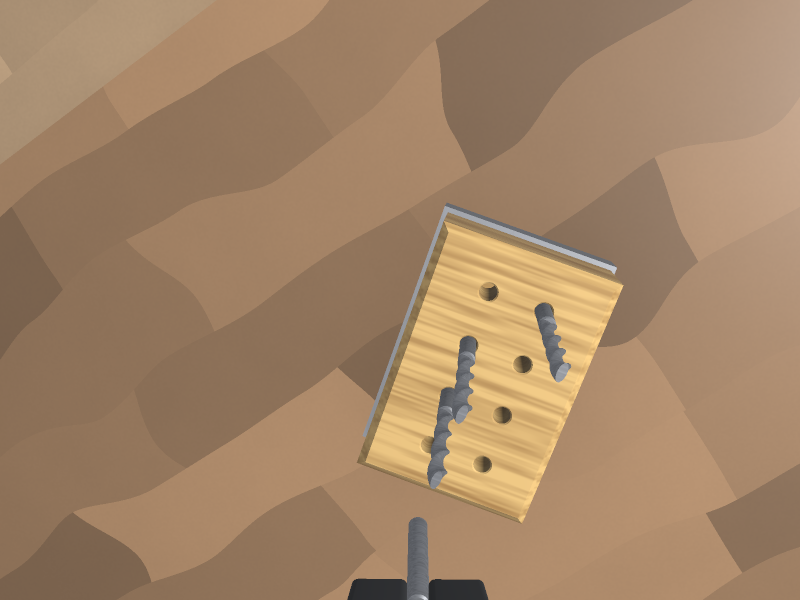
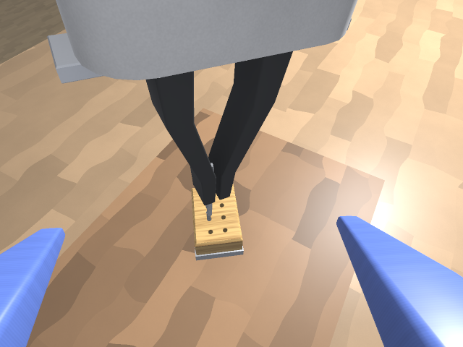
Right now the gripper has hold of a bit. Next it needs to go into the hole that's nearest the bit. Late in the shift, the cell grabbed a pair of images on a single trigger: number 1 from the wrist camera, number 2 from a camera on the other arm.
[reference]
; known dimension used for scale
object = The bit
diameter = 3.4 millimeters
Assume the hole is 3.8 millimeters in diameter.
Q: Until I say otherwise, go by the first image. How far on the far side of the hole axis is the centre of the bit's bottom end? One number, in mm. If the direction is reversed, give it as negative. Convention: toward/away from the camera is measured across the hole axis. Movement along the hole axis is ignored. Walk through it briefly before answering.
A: The first image: leading end at (417, 524), hole at (429, 445)
The second image: leading end at (209, 214), hole at (210, 231)
Let g be the gap along the axis, d the offset away from the first image's camera, and s the offset to the right in the first image
s ≈ 0.5 mm
In the first image it looks 14.2 mm out along the axis: 0.39 g + 0.92 d = 14.2
In the second image it looks 12.5 mm out along the axis: 0.45 g - 0.88 d + 0.15 s = 12.5
Solving: g = 31.6 mm, d = 2.0 mm
Answer: +2.0

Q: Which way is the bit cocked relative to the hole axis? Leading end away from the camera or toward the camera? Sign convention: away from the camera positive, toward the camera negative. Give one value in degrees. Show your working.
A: If it were straight, the bit would be seen about 29° from end-on
It's seen about 28° from end-on
Its tail end leans 29 - 28 = 1° toward the camera, so its leading end points away from the camera
Answer: +1

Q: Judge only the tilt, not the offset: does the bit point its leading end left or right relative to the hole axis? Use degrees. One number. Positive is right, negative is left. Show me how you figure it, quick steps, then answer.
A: Leading end at (417, 524)
20 mm back along its center line: (418, 587)
If it were straight, that would be at (406, 587)
The difference has a component of 10.8 px right
At about 6.46 px/mm, that's 10.8 / 6.46 = 1.7 mm
Its tail end leans asin(1.7 / 20) = 5° that way, so its leading end points left
Answer: -5
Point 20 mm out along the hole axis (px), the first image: (422, 486)
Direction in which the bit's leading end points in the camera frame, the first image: [0.02, -0.21, 0.98]
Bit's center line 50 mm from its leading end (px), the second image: (211, 170)
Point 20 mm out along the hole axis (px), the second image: (209, 220)
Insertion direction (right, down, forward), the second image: [0.00, 0.61, 0.79]
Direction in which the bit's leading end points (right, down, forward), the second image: [-0.08, 0.64, 0.76]
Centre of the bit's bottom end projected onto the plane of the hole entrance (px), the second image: (211, 233)
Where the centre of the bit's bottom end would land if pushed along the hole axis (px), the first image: (430, 454)

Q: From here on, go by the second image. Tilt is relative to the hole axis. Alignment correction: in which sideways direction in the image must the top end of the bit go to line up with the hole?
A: Left

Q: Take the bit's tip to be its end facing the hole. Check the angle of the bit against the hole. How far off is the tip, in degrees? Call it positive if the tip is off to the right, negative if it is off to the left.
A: -5°
